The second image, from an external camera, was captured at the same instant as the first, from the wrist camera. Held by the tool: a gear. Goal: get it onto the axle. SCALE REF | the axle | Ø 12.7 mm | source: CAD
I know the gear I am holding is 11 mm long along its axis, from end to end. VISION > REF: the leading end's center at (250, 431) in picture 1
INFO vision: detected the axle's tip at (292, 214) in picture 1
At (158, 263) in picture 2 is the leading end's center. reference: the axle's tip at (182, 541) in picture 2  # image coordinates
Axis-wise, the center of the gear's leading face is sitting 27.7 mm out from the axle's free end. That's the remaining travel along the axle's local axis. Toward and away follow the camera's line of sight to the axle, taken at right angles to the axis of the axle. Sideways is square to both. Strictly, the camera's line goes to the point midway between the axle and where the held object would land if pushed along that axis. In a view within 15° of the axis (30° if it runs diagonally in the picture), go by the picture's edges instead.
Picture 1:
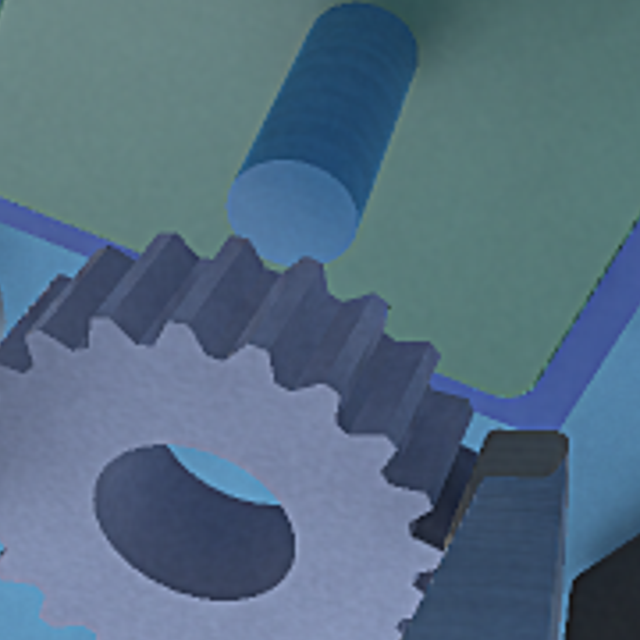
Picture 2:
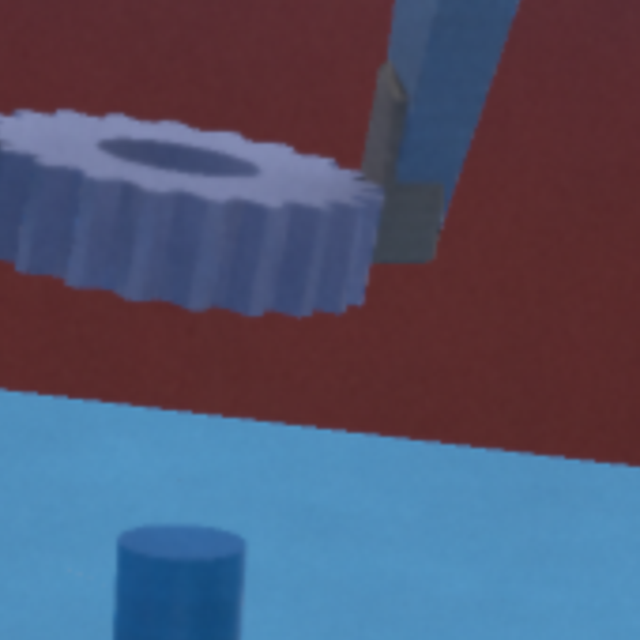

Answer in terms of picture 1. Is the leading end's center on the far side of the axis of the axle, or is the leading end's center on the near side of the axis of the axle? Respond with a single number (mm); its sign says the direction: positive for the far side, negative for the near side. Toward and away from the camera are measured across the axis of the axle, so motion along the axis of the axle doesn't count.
+1
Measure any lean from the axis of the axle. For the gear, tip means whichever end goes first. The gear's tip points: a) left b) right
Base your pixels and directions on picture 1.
b
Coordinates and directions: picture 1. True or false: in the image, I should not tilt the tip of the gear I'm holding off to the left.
False
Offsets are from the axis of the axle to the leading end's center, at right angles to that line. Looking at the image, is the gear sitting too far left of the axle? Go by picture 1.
No
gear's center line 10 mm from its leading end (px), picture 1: (197, 519)
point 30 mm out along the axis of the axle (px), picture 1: (198, 431)
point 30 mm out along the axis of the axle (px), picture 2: (198, 244)
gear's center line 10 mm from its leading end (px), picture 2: (177, 163)
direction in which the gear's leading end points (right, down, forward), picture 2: [-0.13, 0.94, 0.32]
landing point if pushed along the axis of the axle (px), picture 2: (144, 537)
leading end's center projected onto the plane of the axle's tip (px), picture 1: (328, 232)
